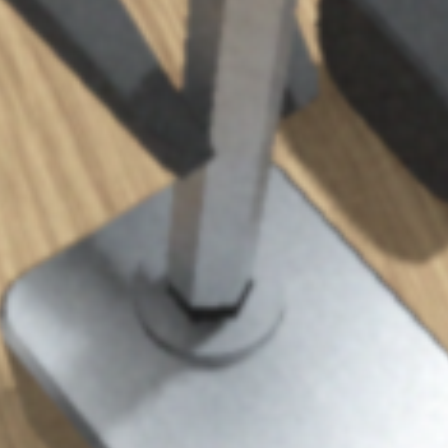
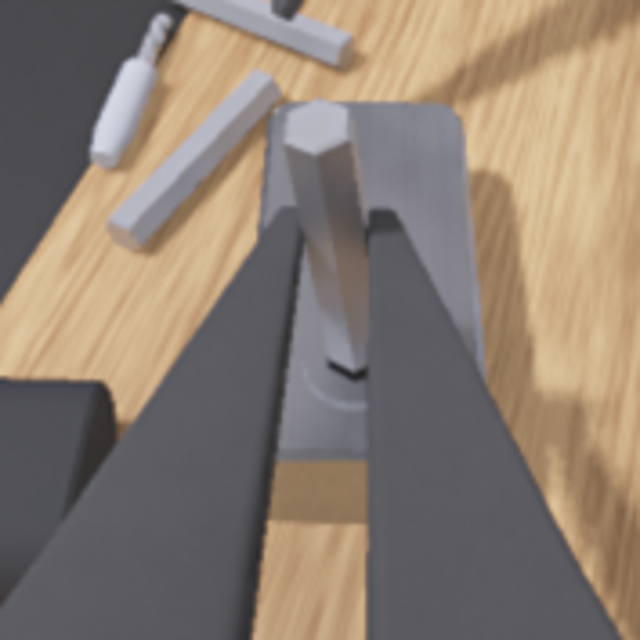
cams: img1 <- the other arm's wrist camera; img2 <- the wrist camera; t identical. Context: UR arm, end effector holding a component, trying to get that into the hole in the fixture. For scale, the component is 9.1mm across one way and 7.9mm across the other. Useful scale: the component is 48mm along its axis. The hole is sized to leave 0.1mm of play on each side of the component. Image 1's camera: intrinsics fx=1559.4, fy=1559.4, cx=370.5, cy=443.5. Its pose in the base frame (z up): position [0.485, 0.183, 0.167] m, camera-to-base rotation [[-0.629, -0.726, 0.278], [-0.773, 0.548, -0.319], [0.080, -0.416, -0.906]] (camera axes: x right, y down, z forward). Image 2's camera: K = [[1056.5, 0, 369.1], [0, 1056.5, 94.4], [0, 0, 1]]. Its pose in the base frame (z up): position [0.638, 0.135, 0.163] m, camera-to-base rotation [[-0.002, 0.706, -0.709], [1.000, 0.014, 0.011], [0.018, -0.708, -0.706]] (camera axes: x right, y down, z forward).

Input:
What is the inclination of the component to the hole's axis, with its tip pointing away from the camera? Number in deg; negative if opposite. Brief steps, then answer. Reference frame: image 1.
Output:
If it were straight, the component would be seen about 31° from end-on
It's seen about 34° from end-on
Its rear end leans 34 - 31 = 3° away from the camera, so its tip points towards the camera
Final answer: -3

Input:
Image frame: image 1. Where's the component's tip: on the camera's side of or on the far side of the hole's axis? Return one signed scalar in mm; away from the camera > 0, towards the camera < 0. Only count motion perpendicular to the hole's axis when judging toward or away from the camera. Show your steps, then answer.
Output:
Image 1: tip at (209, 276), hole at (210, 287)
Image 2: tip at (356, 345), hole at (355, 354)
Let g be the gap along the axis, d the offset away from image 1's camera, and s the offset to the right in image 1
s ≈ -0.1 mm
In image 1 it looks 1.1 mm out along the axis: 0.5 g + 0.86 d = 1.1
In image 2 it looks 1.2 mm out along the axis: 0.52 g - 0.7 d + 0.49 s = 1.2
Solving: g = 2.3 mm, d = -0.1 mm
Final answer: -0.1

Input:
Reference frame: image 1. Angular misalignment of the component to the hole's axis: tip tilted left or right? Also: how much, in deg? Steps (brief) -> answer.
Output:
Tip at (209, 276)
30 mm back along its center line: (233, 82)
If it were straight, that would be at (204, 97)
The difference has a component of 29.8 px right
At about 11.62 px/mm, that's 29.8 / 11.62 = 2.6 mm
Its rear end leans asin(2.6 / 30) = 5° that way, so its tip points left
Final answer: 5° left
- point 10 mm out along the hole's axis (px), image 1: (208, 236)
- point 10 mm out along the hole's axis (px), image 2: (355, 316)
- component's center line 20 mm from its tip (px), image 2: (342, 265)
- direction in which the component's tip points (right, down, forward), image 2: [0.08, 0.71, 0.70]
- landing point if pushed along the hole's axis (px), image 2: (355, 354)
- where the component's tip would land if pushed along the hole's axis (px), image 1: (209, 287)
